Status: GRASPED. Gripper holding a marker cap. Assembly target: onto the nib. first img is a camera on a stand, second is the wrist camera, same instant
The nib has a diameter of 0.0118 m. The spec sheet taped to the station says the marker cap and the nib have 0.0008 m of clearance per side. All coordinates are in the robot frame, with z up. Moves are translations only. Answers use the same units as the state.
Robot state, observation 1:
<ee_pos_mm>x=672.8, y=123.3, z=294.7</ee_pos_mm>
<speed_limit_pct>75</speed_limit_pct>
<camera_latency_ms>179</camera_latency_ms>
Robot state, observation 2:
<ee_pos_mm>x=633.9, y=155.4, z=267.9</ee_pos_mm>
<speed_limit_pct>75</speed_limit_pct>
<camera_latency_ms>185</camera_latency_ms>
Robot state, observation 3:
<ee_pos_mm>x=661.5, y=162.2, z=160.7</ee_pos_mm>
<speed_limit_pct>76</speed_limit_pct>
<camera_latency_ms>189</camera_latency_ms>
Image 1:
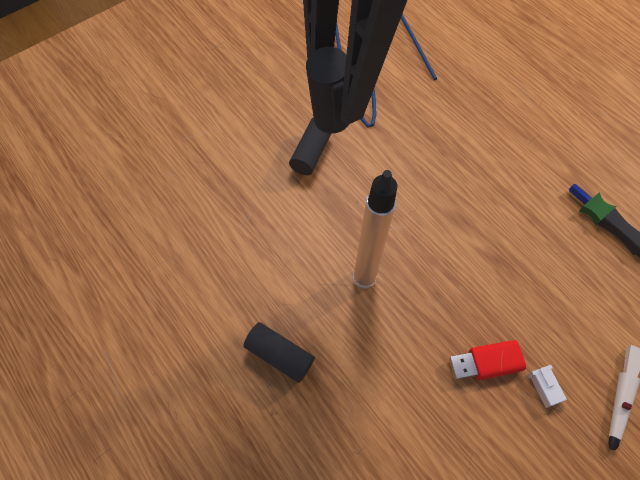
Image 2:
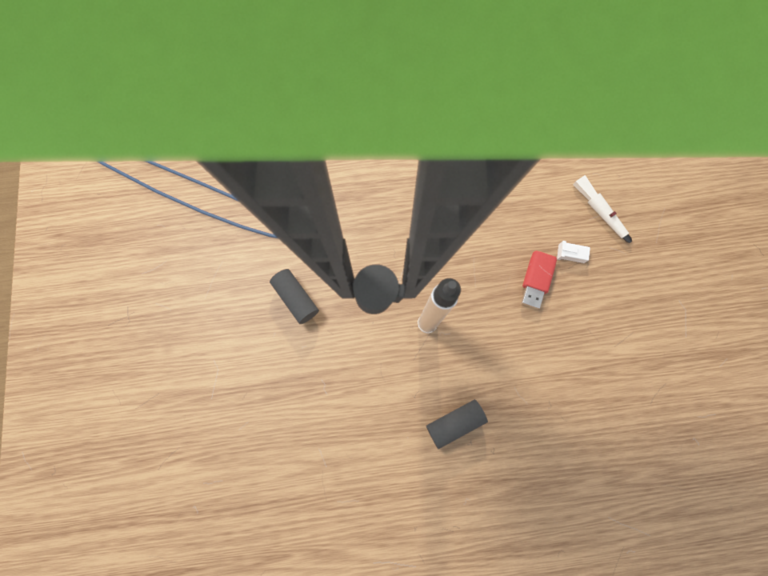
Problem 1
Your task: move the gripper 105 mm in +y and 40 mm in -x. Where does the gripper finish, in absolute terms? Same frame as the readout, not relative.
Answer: x=621.5, y=267.2, z=160.7
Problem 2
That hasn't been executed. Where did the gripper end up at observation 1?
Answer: x=672.8, y=123.3, z=294.7
